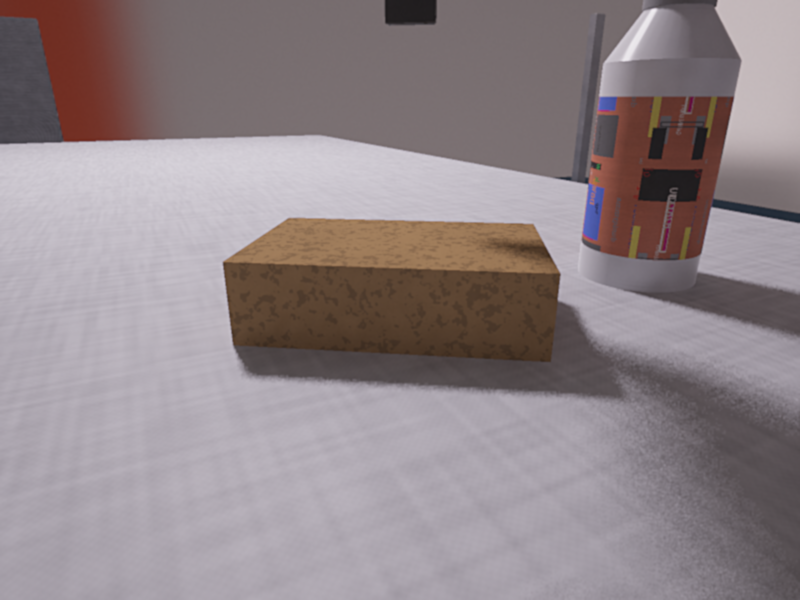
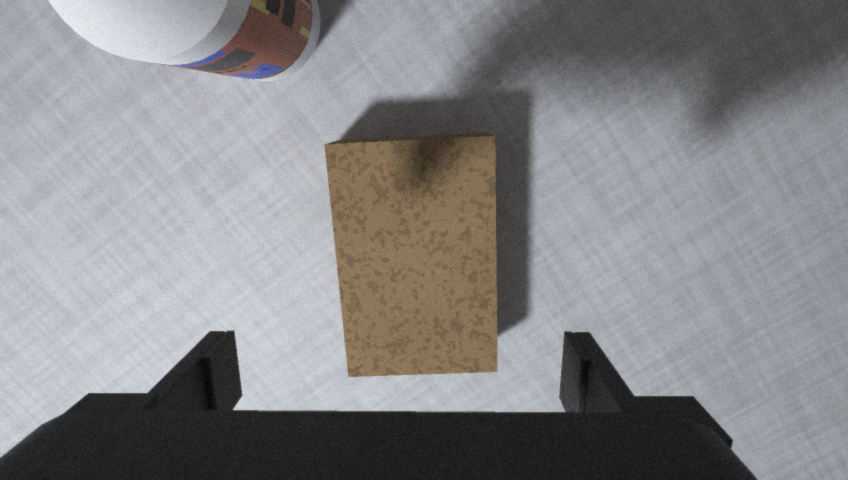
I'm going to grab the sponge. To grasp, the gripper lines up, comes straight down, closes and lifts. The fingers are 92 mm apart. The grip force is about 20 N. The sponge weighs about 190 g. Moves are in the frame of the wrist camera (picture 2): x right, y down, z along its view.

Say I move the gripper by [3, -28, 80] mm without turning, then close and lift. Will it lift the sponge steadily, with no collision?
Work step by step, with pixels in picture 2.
Open fingertips: [313, 255] and [515, 255]
Their height above the table: 25 mm
Way in: clear.
The fingers overlap it by 5 mm from their tips.
Width at the pads: 71 mm
Once gripped, the pads press on it head-on.
Weight: about 190 g
Center of mass: [417, 255], 3 mm horizontally from the middle of where it's gripped
The pads can hold that.
Answer: Yes.

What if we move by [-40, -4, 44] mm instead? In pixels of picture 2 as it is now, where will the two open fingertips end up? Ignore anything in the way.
[178, 321] and [420, 322]

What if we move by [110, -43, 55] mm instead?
[564, 222] and [796, 221]
